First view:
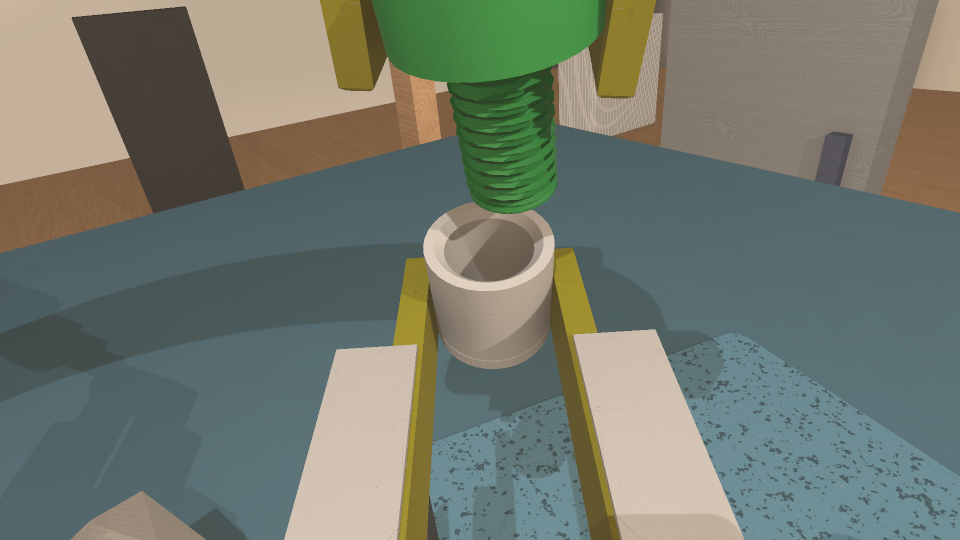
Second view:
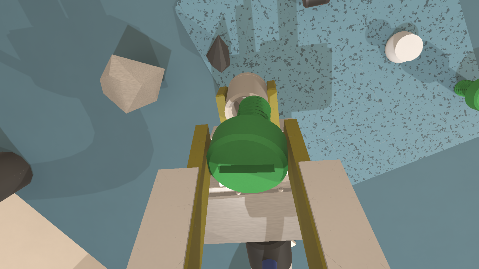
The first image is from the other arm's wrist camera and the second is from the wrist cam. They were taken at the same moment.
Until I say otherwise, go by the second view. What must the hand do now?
Tilt the gripped component's tail end 5° to the right, pivoting on its leading end. Move the gripped component 5 mm to the left and 8 mm away from the viewer. Then push it straight in.
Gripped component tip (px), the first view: (513, 186)
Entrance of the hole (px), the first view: (488, 241)
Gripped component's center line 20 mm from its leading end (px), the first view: (502, 104)
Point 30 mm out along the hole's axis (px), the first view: (480, 121)
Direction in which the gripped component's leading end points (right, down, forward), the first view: [0.14, 0.68, 0.72]
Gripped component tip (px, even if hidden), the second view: (254, 108)
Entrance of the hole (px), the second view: (246, 112)
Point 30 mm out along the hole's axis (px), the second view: (245, 141)
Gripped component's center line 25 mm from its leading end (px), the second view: (251, 134)
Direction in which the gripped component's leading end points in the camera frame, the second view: [0.13, -0.62, 0.78]
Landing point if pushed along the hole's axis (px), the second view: (254, 101)
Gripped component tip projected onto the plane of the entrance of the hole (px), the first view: (513, 217)

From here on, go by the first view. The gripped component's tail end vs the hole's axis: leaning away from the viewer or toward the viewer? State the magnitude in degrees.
0°
